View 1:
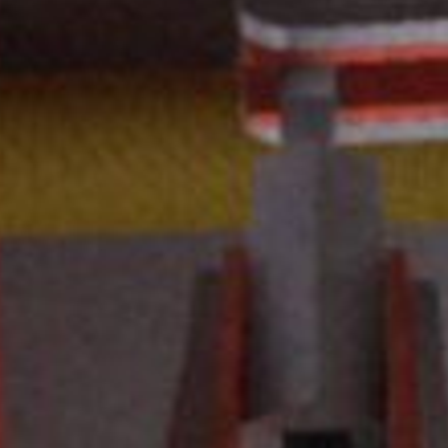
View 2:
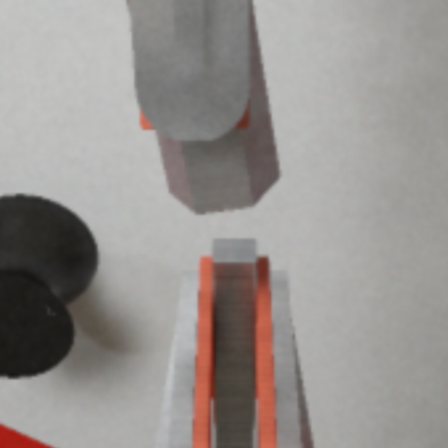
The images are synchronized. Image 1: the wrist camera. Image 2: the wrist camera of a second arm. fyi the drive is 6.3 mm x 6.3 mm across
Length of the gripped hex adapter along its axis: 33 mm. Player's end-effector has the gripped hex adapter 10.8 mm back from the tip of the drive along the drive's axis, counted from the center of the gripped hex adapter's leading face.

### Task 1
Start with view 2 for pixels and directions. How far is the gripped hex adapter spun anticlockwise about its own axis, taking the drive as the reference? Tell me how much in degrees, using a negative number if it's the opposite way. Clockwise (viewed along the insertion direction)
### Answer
0
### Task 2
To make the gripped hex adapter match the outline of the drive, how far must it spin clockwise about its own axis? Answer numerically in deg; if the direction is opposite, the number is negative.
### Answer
0
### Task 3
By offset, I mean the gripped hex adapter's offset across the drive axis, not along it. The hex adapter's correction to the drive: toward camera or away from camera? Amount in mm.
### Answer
Away from camera, 0.9 mm.
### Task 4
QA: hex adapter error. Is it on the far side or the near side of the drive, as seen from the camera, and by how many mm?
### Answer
Near side, 0.9 mm
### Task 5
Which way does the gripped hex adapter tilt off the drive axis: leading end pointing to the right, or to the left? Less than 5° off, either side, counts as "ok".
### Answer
right
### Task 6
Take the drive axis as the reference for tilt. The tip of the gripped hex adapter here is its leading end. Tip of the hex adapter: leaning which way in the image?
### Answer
Right
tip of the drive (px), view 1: x=308, y=119
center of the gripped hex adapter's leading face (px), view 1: x=314, y=187
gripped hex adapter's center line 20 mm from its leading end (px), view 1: x=314, y=337
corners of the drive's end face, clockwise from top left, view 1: x=279, y=95, x=337, y=96, x=336, y=143, x=279, y=142
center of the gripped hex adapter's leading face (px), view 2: x=225, y=186
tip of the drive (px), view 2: x=234, y=249
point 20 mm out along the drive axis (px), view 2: x=234, y=122
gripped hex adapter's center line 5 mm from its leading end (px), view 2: x=219, y=154
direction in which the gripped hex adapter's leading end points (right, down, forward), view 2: [0.16, 0.85, 0.49]
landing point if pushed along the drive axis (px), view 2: x=225, y=253
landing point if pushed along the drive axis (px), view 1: x=315, y=128
